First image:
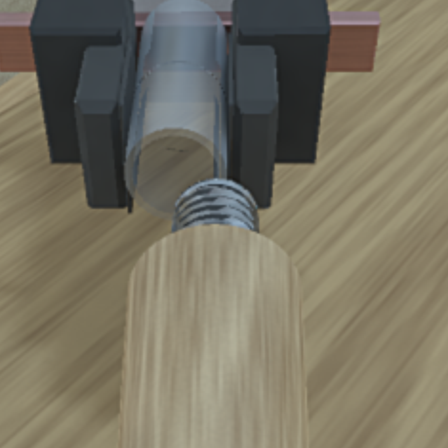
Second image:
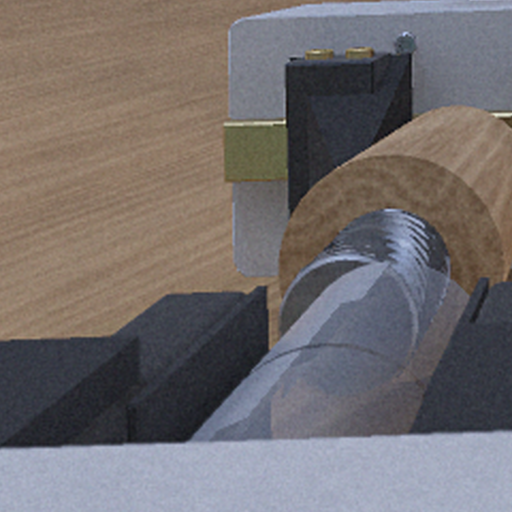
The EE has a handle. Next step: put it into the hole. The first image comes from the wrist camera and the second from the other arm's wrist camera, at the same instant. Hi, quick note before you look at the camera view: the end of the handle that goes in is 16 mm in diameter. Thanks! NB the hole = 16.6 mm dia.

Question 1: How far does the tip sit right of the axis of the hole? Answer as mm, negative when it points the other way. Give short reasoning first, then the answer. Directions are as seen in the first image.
Tip at (215, 215), hole at (175, 176)
Gap along the axis ≈ 12.0 mm
Pushed straight in, it lands at (216, 177)
Its miss has a component of 40.3 px right
Scale that way ≈ 5.24 px/mm
Offset = 40.3 / 5.24 = 7.7 mm
Answer: 7.7
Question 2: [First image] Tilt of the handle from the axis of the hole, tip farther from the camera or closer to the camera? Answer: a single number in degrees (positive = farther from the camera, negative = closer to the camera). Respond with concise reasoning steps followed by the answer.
If it were straight, the handle would be seen about 35° from end-on
It's seen about 35° from end-on
Its back end leans 35 - 35 = 0°
Answer: 0
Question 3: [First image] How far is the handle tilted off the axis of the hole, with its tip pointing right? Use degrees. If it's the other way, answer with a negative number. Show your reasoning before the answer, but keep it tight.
Tip at (215, 215)
50 mm back along its center line: (213, 419)
If it were straight, that would be at (213, 419)
The difference has a component of 0.0 px left
At about 6.82 px/mm, that's 0.0 / 6.82 = 0.0 mm
Its back end leans asin(0.0 / 50) = 0° that way
Answer: 0
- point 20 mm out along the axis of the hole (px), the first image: (171, 241)
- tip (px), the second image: (346, 327)
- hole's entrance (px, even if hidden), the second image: (394, 361)
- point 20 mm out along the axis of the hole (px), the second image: (430, 300)
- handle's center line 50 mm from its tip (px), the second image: (429, 218)
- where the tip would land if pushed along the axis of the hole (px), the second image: (316, 366)
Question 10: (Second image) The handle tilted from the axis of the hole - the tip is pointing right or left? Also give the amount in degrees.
0°
